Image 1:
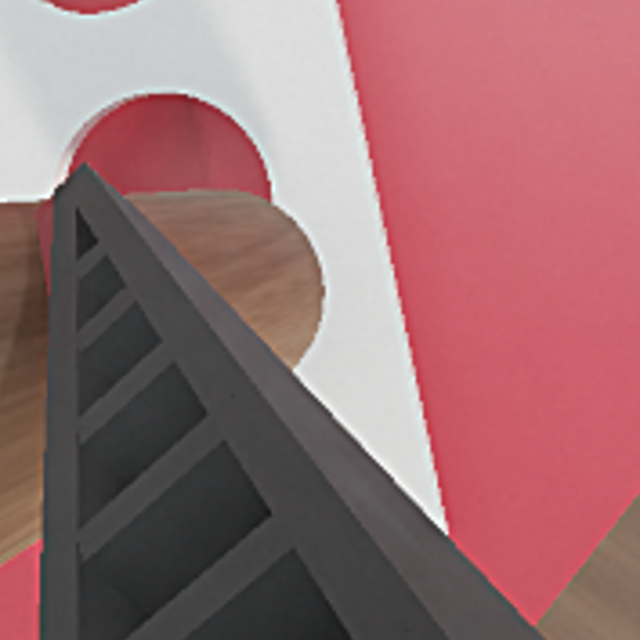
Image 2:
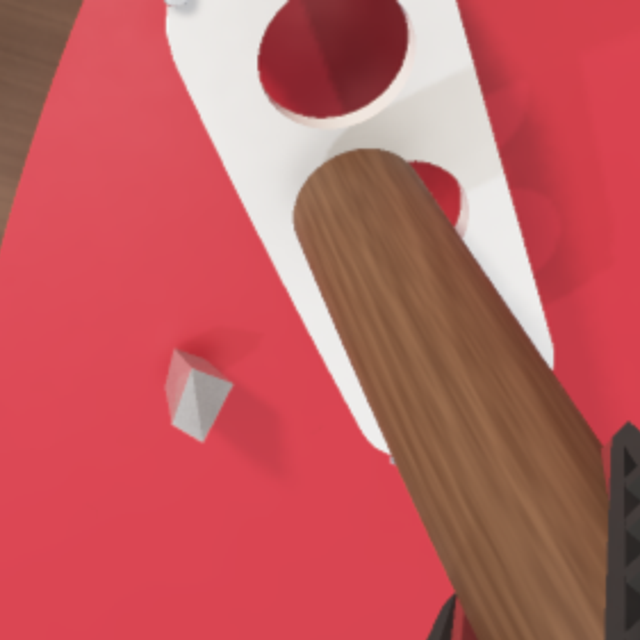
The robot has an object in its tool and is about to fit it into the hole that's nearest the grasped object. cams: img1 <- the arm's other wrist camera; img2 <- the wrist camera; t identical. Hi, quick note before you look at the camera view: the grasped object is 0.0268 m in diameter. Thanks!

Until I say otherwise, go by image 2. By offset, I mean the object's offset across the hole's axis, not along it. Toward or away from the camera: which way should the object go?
Away from the camera

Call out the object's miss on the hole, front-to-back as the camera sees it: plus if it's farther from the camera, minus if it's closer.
-13 mm

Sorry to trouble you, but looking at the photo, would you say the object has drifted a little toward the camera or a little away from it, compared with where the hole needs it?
toward

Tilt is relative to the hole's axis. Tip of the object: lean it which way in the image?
Right

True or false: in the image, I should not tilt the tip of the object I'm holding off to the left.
True

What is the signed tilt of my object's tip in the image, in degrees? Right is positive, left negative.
-1.6°

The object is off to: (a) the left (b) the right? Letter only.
a

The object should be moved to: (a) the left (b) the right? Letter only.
b

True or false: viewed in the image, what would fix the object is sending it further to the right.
True
